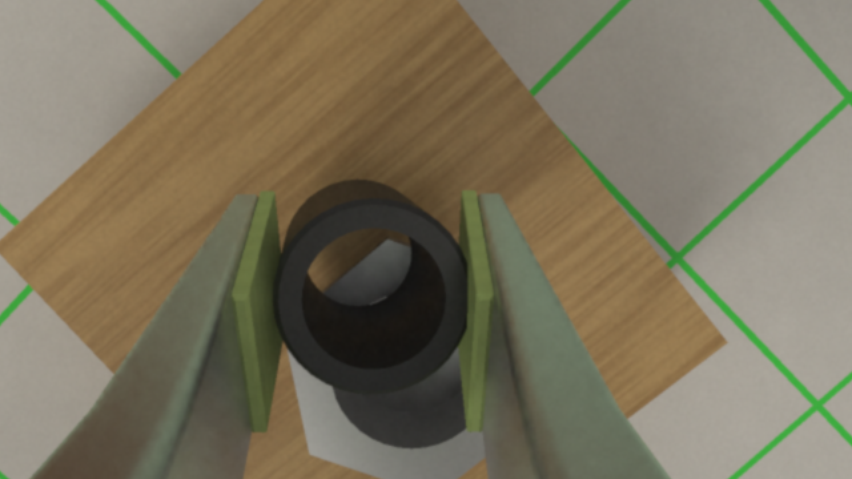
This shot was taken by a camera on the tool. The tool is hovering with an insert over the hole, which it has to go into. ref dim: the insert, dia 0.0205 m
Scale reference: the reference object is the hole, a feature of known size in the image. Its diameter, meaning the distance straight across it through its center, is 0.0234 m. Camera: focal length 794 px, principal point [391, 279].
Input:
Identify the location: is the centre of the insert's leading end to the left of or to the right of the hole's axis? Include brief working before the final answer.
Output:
Leading end at [358, 254], hole at [411, 372]
Gap along the axis ≈ 1.2 mm
Pushed straight in, it lands at [358, 252]
Its miss has a component of 53.1 px to the left
Scale that way ≈ 7.07 px/mm
Offset = 53.1 / 7.07 = 7.5 mm
Answer: left

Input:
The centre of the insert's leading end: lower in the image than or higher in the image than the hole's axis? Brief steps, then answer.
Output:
Leading end at [358, 254], hole at [411, 372]
Gap along the axis ≈ 1.2 mm
Pushed straight in, it lands at [358, 252]
Its miss has a component of 119.5 px toward the top of the picture
Scale that way ≈ 6.88 px/mm
Offset = 119.5 / 6.88 = 17.4 mm
Answer: higher

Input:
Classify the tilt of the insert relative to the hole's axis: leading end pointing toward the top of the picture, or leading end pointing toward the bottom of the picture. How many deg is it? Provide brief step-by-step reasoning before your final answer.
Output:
Leading end at [358, 254]
20 mm back along its center line: [368, 281]
If it were straight, that would be at [350, 282]
The difference has a component of 0.4 px toward the top of the picture
At about 8.66 px/mm, that's 0.4 / 8.66 = 0.0 mm
Its back end leans asin(0.0 / 20) = 0° that way
Answer: 0 degrees

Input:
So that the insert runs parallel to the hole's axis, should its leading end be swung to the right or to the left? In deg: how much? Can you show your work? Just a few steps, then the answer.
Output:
Leading end at [358, 254]
20 mm back along its center line: [368, 281]
If it were straight, that would be at [350, 282]
The difference has a component of 17.7 px to the right
At about 8.84 px/mm, that's 17.7 / 8.84 = 2.0 mm
Its back end leans asin(2.0 / 20) = 6° that way, so its leading end points to the left
Answer: 6 degrees right
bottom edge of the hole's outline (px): [411, 448]
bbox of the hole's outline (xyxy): [330, 292, 493, 448]
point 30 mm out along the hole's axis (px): [417, 458]
